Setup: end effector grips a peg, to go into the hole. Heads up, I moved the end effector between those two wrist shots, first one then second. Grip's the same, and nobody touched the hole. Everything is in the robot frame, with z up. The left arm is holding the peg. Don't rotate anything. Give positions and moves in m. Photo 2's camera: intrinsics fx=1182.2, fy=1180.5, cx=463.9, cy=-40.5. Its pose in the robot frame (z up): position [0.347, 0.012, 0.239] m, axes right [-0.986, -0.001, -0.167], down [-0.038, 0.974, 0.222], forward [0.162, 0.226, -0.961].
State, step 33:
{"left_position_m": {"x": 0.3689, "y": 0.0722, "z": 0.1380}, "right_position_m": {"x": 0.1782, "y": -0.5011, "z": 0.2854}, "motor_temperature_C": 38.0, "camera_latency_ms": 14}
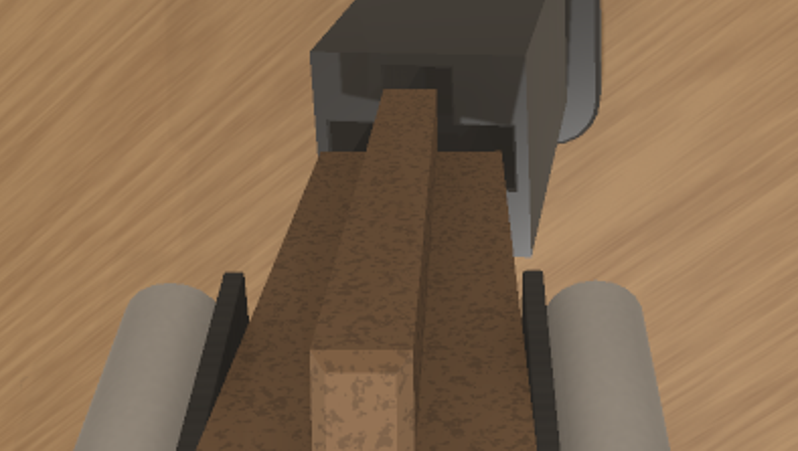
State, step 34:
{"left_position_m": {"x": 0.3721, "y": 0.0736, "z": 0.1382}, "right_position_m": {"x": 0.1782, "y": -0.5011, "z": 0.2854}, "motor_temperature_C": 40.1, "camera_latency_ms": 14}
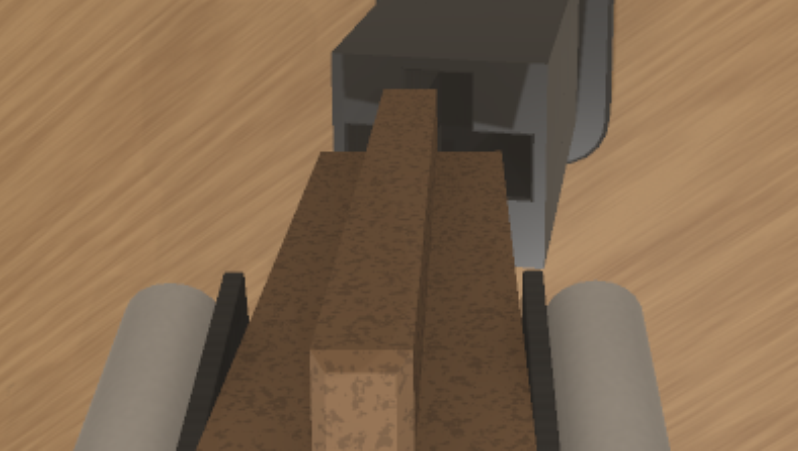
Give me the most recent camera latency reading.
14 ms

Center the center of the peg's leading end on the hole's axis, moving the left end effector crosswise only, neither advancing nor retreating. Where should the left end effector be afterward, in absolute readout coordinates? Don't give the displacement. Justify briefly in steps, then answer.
Now at {"x": 0.3721, "y": 0.0736, "z": 0.1382}
Move by {"x": -0.0020, "y": 0.0020, "z": 0.0000}
x: 0.3721 - 0.0020 = 0.3701
y: 0.0736 + 0.0020 = 0.0756
z: 0.1382 + 0.0000 = 0.1382
Answer: {"x": 0.3701, "y": 0.0756, "z": 0.1382}
